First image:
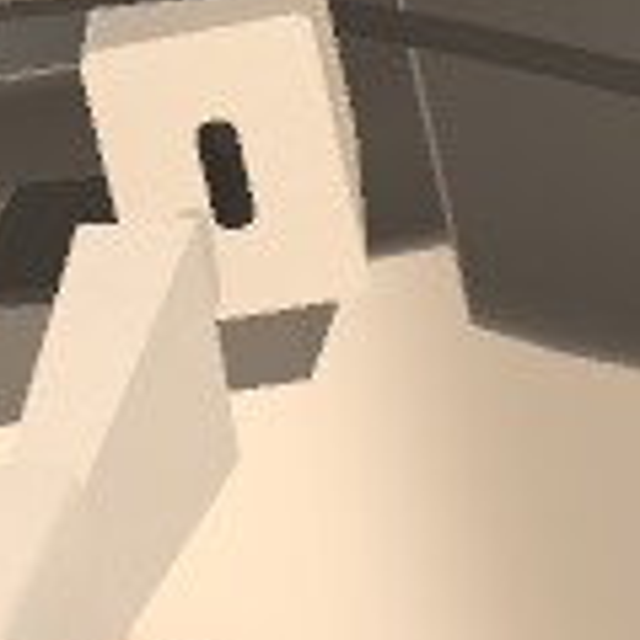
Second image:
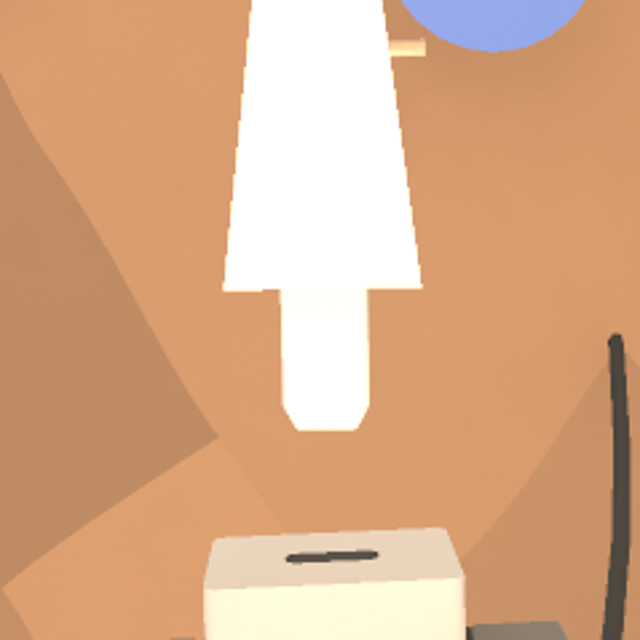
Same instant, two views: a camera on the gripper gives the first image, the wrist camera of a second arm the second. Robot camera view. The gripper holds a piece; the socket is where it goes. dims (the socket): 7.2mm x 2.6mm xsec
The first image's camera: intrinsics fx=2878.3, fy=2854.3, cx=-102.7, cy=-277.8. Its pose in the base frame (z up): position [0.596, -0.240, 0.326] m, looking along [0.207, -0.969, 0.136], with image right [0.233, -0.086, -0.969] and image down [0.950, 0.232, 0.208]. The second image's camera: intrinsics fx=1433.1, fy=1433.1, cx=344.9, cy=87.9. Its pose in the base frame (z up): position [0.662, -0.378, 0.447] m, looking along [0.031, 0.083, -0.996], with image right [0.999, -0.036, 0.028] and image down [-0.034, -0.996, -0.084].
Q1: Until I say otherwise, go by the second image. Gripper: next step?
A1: Swing the piece's tail end 10.7° away from the camera, pivoting on its leading end. Turn it 3.2° counterclockwise, as seen from its tail end. Move the piece 1.3 mm away from the camera. Then slide it straight in.

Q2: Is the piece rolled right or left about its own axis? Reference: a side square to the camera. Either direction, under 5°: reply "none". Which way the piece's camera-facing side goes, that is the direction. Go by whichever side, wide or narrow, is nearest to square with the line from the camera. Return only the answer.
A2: none

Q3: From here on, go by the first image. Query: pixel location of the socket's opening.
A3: (225, 174)

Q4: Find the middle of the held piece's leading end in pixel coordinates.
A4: (202, 246)

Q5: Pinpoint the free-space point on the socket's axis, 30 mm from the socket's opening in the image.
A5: (219, 405)

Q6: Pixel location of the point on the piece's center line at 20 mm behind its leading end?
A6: (124, 421)

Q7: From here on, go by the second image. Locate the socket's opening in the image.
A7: (331, 556)

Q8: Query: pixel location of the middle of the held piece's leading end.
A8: (327, 426)

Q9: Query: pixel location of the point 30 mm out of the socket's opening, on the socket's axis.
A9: (317, 159)

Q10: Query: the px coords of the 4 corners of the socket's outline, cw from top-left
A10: (284, 554), (378, 549), (380, 559), (284, 563)

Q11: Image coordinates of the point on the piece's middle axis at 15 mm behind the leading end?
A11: (322, 231)

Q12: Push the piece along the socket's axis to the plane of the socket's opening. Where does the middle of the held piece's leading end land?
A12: (331, 561)

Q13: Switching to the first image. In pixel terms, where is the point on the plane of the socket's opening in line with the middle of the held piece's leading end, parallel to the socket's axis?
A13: (204, 178)

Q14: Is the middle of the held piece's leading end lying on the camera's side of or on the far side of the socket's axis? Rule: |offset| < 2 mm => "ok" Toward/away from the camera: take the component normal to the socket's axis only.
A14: ok
